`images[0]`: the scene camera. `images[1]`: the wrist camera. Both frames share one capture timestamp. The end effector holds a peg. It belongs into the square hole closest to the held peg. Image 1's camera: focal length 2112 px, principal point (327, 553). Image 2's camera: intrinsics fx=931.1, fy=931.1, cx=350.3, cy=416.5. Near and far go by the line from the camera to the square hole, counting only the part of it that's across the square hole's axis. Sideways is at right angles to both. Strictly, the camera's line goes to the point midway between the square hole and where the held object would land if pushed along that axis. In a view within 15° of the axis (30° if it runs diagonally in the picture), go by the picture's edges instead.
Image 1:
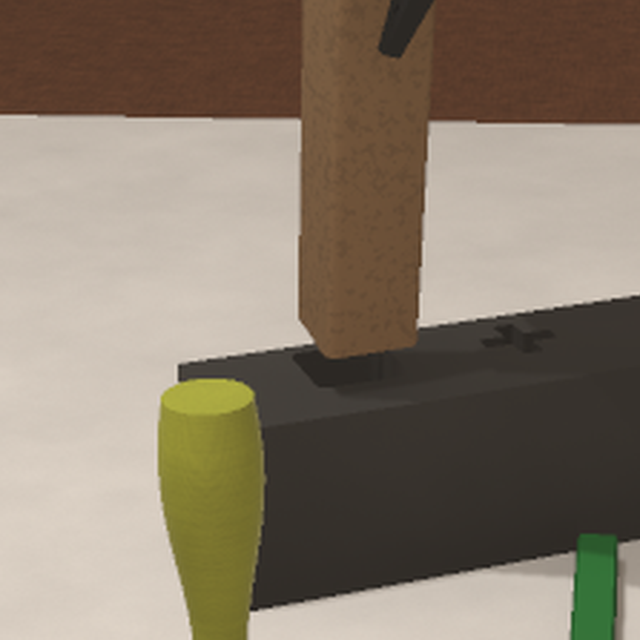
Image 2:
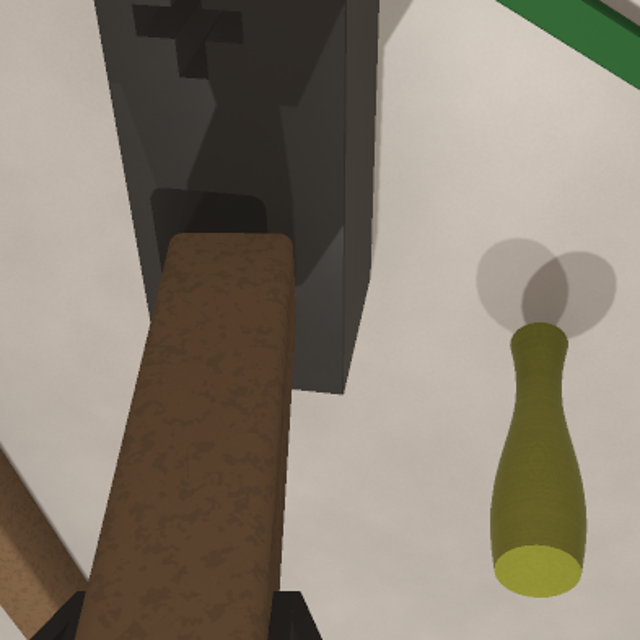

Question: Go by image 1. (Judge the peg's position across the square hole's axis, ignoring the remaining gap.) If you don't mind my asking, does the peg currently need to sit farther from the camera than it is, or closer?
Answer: farther

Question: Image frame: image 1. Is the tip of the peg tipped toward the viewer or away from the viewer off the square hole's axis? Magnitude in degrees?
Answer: 8 deg away

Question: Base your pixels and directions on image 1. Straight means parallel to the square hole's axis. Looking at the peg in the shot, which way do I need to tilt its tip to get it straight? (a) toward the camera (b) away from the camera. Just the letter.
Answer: a

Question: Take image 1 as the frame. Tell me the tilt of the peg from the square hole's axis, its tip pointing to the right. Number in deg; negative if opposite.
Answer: -3

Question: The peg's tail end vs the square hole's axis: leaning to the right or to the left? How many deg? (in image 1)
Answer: 3 deg right

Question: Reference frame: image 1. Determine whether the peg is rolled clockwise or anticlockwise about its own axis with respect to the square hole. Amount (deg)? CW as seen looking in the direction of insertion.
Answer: 0 deg

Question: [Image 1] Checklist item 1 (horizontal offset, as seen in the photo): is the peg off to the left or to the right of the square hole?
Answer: Right

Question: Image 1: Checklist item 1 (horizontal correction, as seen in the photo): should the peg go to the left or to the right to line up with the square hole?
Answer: Left
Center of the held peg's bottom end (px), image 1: (356, 328)
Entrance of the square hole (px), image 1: (349, 364)
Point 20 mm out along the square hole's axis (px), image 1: (348, 293)
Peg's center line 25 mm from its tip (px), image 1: (360, 242)
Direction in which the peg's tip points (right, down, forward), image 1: [-0.02, 0.81, 0.58]
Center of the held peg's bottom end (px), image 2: (235, 284)
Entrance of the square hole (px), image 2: (212, 242)
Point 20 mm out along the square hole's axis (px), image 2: (187, 295)
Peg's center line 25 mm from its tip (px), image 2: (224, 359)
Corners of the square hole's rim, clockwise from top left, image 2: (148, 186), (265, 196), (271, 295), (163, 284)
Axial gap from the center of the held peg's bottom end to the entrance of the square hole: 13.4 mm
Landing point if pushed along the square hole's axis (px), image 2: (249, 249)
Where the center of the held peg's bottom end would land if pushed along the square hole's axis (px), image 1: (357, 376)
